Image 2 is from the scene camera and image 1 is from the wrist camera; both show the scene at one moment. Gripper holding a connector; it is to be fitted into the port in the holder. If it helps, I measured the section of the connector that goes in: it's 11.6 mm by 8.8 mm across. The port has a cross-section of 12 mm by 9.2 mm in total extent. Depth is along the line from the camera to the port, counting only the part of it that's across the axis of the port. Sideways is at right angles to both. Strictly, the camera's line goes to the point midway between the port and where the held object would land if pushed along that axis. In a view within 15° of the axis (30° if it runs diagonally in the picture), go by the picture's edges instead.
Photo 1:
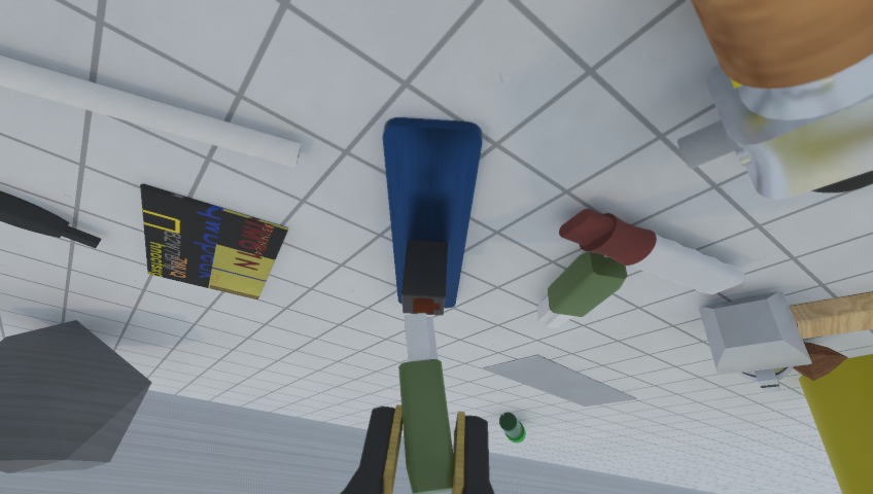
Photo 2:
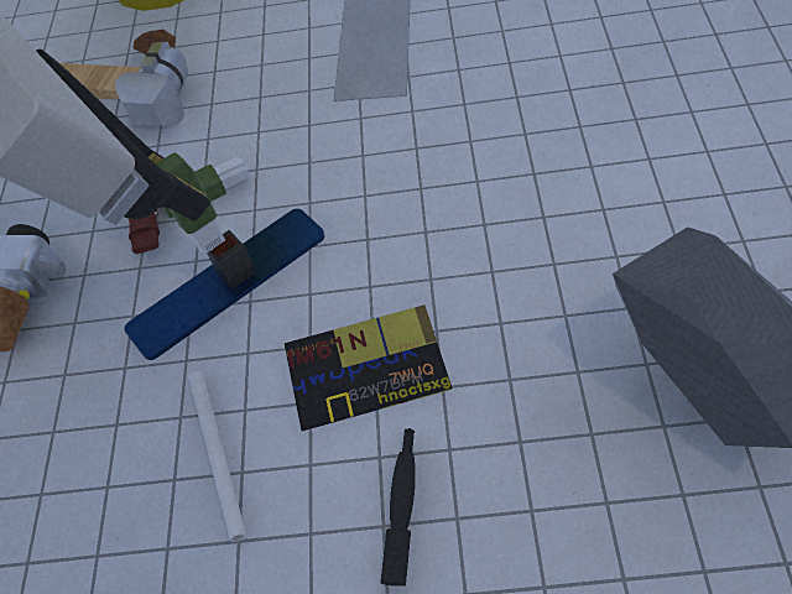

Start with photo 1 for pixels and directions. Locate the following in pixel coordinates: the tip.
[415, 321]

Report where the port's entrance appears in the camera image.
[423, 306]

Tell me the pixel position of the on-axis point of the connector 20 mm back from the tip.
[421, 385]

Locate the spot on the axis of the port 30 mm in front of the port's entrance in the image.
[416, 398]

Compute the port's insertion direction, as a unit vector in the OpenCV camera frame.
[0.05, -0.84, 0.53]

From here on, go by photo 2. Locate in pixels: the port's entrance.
[223, 245]

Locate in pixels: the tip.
[211, 244]

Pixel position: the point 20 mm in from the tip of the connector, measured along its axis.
[193, 212]

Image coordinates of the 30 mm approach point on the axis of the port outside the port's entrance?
[203, 203]

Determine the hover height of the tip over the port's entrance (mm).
7.7

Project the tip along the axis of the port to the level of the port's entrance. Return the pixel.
[216, 254]

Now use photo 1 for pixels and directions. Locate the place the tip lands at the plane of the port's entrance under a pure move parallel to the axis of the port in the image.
[417, 298]

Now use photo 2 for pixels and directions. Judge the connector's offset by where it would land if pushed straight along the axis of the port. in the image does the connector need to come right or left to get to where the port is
right

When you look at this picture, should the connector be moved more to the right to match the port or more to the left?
right

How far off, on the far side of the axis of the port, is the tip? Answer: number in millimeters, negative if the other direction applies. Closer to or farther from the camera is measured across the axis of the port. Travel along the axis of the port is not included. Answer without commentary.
-3.2

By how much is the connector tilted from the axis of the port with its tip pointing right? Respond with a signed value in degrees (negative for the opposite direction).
3

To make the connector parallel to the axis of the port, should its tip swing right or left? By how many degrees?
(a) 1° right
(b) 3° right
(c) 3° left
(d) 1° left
c

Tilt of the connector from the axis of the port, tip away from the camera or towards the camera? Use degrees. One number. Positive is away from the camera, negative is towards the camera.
-10

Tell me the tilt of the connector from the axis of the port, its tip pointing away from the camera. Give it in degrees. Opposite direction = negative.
-10

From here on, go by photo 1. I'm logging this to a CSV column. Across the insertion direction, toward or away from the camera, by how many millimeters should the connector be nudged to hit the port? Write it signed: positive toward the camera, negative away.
-5.2

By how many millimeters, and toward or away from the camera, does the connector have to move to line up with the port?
5.2 mm away from the camera.
